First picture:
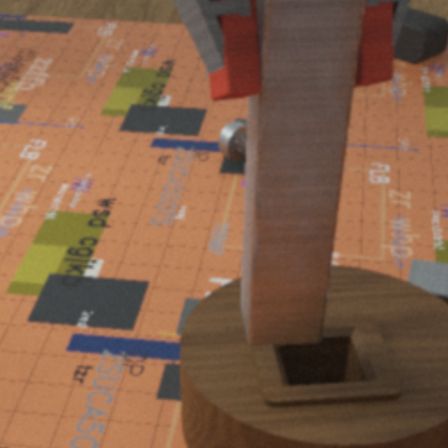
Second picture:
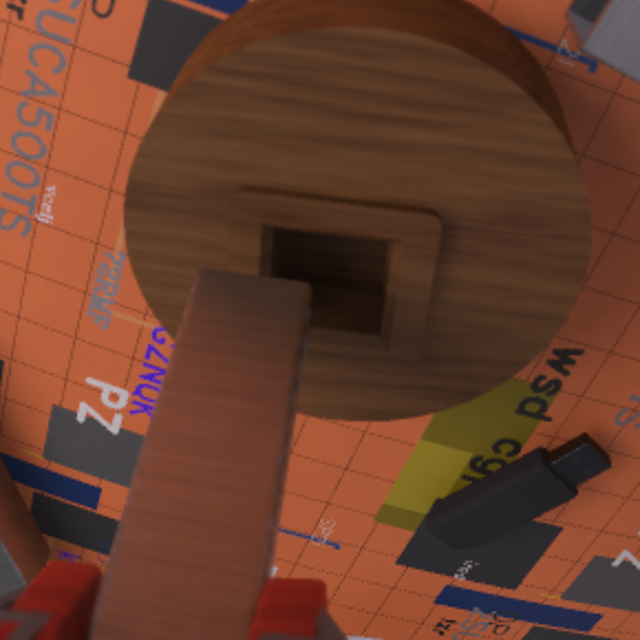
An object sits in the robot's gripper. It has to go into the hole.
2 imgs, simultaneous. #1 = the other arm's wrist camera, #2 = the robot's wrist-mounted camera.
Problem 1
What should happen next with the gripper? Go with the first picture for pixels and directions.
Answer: Tilt the object's rear end 3° away from the viewer, pivoting on its tip. Move the object 12.1 mm to the right and 2.5 mm away from the viewer. Then push it straight in.

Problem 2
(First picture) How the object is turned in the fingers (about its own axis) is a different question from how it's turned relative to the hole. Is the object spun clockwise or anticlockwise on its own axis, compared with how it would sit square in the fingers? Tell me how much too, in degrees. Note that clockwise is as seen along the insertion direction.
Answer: 9° clockwise
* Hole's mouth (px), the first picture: (321, 354)
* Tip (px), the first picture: (280, 321)
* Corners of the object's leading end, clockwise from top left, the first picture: (239, 300), (311, 297), (323, 342), (248, 346)
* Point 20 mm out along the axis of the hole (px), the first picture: (328, 292)
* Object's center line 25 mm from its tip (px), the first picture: (287, 239)
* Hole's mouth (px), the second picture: (327, 289)
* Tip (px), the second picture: (252, 318)
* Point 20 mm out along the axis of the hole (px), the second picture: (317, 359)
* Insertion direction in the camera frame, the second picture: [0.01, -0.43, 0.90]
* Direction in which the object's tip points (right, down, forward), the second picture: [0.03, -0.47, 0.88]
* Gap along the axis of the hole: 11.8 mm
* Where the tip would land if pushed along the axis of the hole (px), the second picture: (261, 280)
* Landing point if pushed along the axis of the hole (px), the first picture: (277, 356)
